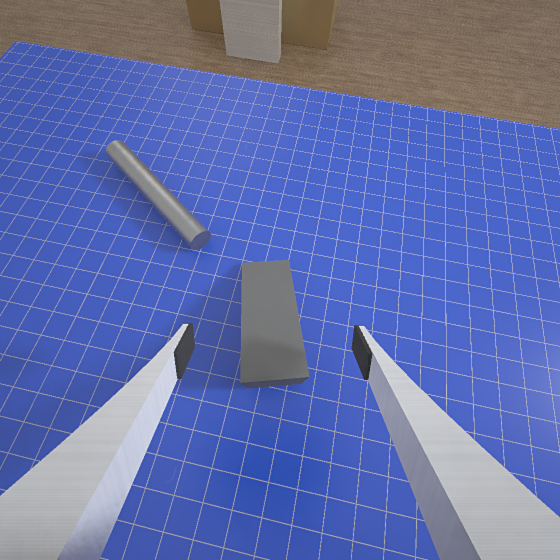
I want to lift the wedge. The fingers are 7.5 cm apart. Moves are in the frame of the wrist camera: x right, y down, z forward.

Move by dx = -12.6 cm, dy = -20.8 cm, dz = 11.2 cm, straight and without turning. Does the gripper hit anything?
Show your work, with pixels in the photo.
Path of the gripper's tip: (273, 335) to (127, 64)
Height above the table: 5.3 cm to 3.0 cm
Nothing is in the way.
Answer: No.

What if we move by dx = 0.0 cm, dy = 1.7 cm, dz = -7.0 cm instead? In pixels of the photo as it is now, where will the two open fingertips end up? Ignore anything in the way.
(111, 458) and (421, 458)

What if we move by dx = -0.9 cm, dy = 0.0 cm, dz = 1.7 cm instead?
(186, 329) and (328, 330)

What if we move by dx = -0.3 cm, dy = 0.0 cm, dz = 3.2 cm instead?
(204, 325) and (333, 326)

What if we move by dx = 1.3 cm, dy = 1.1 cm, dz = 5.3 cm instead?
(237, 337) and (353, 338)

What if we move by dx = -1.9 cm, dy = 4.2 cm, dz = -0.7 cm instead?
(147, 432) and (315, 433)

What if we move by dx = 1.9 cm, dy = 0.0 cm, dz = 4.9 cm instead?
(245, 320) and (363, 322)

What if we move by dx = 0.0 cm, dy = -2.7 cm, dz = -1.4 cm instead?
(185, 277) and (360, 279)
